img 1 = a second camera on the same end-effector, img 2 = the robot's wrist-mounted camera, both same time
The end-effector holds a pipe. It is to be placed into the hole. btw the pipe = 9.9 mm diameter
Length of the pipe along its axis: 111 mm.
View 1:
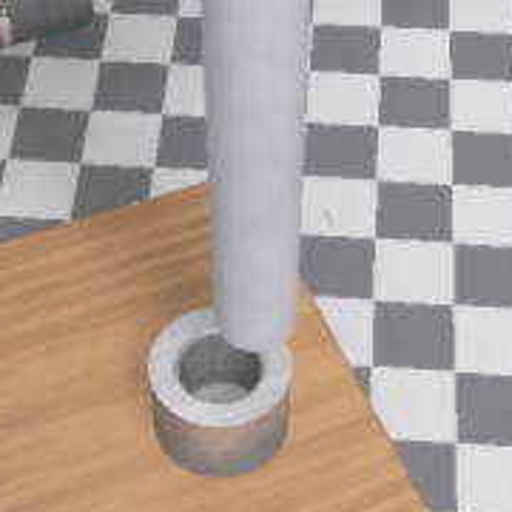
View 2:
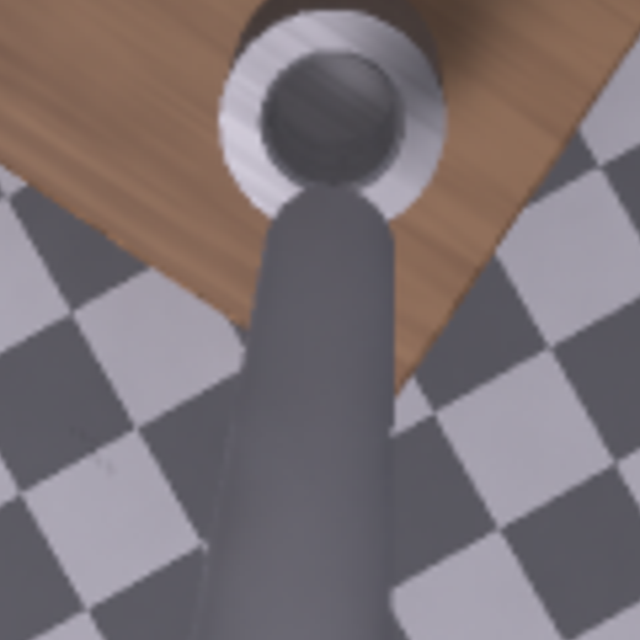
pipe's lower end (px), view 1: x=255, y=316
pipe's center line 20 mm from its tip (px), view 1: x=255, y=207
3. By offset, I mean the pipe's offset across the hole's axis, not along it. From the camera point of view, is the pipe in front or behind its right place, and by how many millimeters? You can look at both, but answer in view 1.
In front, 3 mm
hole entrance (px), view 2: x=332, y=122
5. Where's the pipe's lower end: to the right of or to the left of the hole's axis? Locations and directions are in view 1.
right
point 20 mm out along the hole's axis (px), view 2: x=325, y=205
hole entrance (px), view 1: x=220, y=365
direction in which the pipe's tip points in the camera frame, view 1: [0.02, 0.57, 0.82]
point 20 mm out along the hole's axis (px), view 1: x=218, y=270
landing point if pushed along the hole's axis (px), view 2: x=333, y=187
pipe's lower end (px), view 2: x=329, y=251
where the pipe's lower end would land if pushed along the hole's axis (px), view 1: x=254, y=383
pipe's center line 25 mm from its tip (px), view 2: x=315, y=391
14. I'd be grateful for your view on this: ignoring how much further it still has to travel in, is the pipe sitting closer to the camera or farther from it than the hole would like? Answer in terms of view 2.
farther
